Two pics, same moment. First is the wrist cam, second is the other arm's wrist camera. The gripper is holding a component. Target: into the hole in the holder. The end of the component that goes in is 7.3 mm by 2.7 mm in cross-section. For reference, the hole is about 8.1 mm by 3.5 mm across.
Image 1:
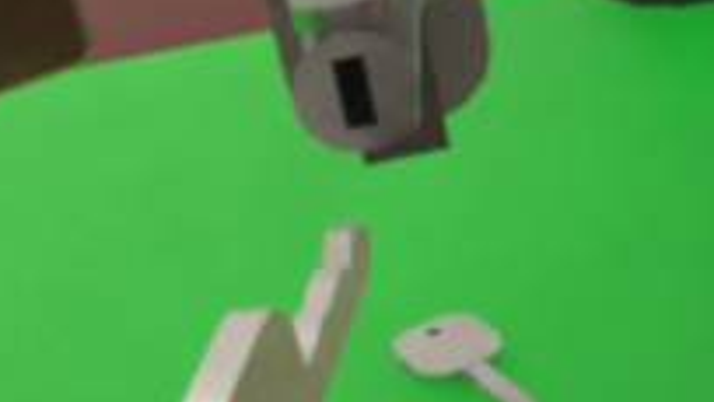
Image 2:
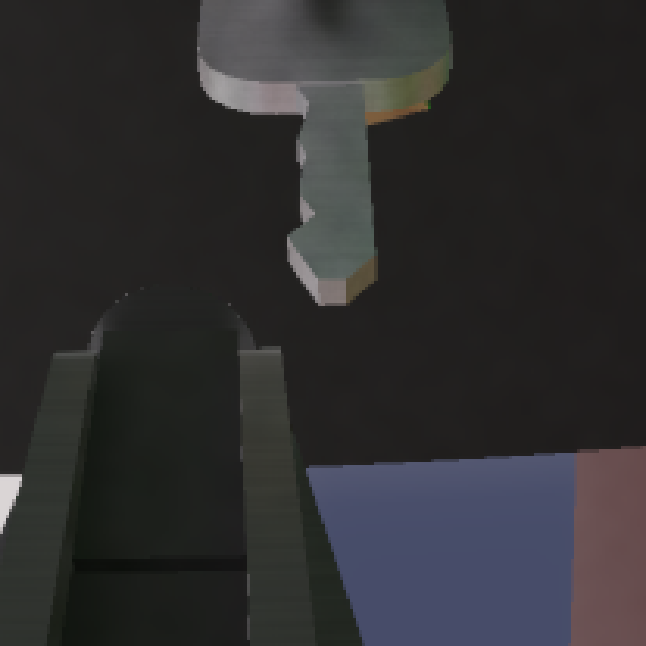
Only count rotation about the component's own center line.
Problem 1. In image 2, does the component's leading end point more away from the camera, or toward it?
toward
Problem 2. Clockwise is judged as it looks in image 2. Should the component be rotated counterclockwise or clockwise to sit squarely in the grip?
counterclockwise
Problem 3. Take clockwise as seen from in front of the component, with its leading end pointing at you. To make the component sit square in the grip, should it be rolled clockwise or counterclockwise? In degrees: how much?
counterclockwise, 14 deg
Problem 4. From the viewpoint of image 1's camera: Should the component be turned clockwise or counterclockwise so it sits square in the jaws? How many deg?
clockwise, 14 deg
